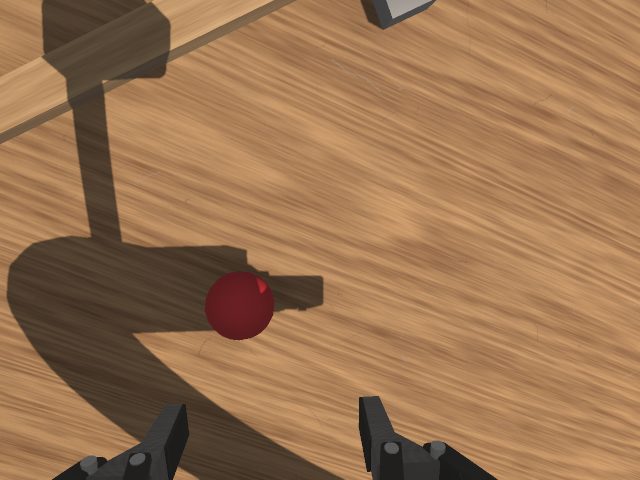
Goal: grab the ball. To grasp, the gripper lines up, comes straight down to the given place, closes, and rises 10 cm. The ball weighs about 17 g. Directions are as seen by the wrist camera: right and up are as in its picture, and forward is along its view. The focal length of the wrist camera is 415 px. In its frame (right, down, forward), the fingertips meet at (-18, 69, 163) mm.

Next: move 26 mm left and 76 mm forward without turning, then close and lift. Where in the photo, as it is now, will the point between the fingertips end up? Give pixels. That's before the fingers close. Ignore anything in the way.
(243, 360)

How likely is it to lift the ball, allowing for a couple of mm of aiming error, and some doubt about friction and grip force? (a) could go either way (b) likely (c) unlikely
c

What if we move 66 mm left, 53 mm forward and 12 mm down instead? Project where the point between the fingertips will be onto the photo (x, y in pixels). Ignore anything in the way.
(158, 394)

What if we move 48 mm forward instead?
(284, 375)
